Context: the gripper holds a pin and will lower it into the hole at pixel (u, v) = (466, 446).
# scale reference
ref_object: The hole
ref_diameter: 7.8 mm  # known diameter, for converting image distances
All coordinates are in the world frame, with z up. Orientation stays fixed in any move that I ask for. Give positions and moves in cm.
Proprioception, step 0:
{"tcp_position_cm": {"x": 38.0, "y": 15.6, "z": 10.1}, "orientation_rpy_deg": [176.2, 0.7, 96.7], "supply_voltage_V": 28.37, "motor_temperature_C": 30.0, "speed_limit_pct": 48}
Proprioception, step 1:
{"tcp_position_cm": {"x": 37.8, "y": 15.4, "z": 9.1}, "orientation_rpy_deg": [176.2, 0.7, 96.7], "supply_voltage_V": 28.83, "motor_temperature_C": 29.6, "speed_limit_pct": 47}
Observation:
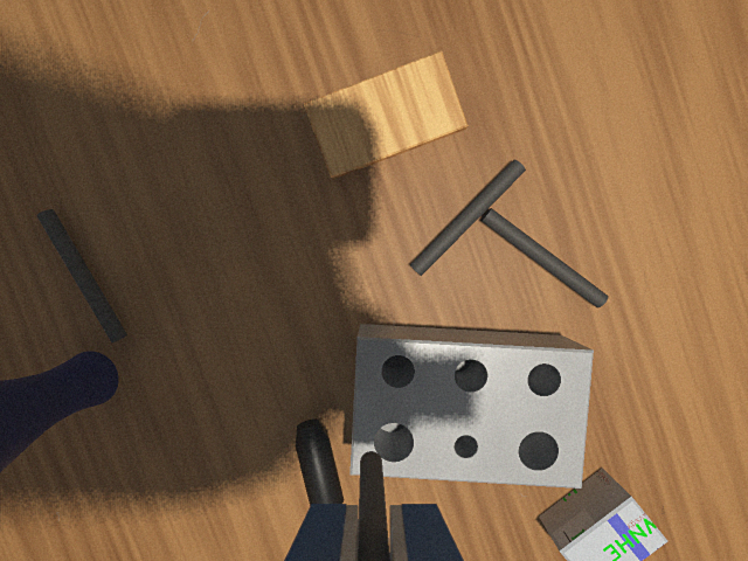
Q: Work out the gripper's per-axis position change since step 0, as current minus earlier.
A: {"x": -0.2, "y": -0.2, "z": -1.0}
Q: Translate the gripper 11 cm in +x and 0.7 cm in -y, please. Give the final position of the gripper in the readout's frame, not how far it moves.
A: {"x": 48.8, "y": 14.7, "z": 9.1}
